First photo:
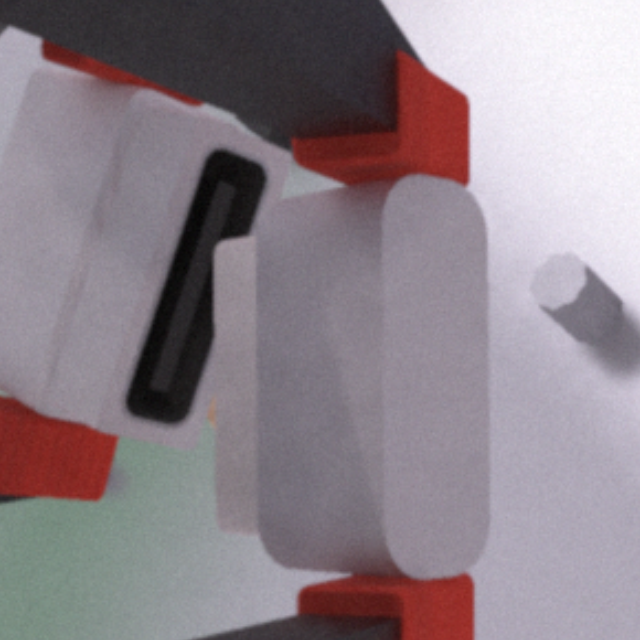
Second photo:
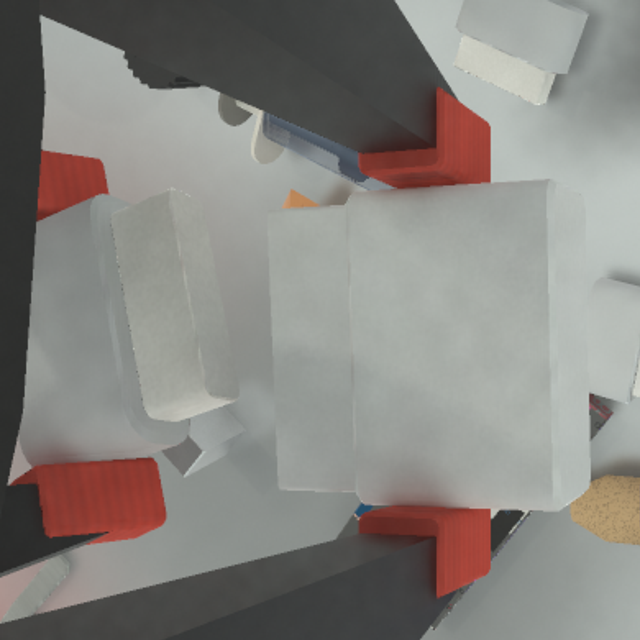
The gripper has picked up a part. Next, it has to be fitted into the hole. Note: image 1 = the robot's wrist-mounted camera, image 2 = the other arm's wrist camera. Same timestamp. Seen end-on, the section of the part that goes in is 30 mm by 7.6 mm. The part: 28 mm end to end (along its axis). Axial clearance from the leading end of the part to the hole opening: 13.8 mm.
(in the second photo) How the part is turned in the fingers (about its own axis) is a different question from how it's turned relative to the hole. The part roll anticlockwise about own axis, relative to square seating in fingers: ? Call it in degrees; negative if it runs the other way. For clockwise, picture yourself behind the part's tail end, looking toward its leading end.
0
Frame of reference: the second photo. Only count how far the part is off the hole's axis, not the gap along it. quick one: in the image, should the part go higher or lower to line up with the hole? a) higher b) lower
b
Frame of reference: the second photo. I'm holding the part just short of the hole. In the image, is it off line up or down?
up
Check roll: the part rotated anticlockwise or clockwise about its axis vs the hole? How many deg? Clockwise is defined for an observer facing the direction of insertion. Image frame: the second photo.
11 degrees anticlockwise
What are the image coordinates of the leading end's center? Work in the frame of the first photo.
(244, 387)
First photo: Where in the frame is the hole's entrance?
(196, 288)
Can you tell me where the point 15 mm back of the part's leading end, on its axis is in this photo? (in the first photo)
(340, 382)
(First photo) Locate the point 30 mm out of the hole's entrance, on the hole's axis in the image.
(364, 354)
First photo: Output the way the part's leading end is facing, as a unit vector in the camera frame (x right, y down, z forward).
[-0.74, 0.02, 0.67]
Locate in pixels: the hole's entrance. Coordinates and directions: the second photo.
(298, 349)
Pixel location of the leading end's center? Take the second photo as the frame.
(205, 293)
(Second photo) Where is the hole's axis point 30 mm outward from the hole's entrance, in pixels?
(108, 352)
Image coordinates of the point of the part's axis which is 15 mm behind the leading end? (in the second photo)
(116, 328)
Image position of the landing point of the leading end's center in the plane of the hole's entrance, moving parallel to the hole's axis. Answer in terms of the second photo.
(296, 290)
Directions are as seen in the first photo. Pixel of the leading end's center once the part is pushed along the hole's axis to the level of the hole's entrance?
(174, 355)
